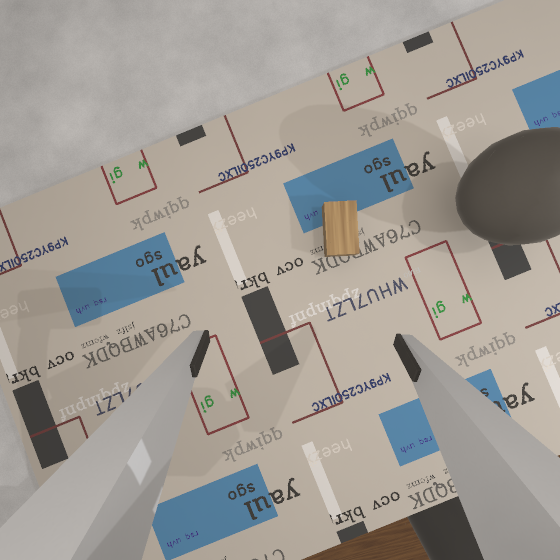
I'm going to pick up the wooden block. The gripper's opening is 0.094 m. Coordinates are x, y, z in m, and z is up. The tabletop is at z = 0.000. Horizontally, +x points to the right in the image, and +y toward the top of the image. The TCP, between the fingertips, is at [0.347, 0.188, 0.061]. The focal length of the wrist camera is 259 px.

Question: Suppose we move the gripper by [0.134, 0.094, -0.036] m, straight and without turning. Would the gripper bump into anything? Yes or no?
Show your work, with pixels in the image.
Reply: Path of the gripper's tip: [301, 337] to [502, 181]
Height above the table: 0.061 m to 0.024 m
After 0.094 m, a finger hits the ball at [520, 237].
Answer: Yes

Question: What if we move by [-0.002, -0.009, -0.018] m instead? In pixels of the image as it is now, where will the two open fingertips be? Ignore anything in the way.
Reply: [215, 344] and [377, 347]

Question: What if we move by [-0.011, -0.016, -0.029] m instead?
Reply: [205, 351] and [356, 354]
